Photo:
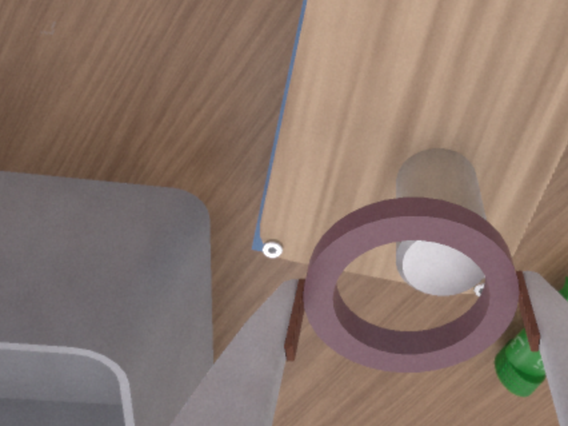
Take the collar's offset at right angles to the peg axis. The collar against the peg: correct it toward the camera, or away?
toward the camera
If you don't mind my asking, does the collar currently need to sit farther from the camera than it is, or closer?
closer
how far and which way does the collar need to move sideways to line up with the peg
8 mm right
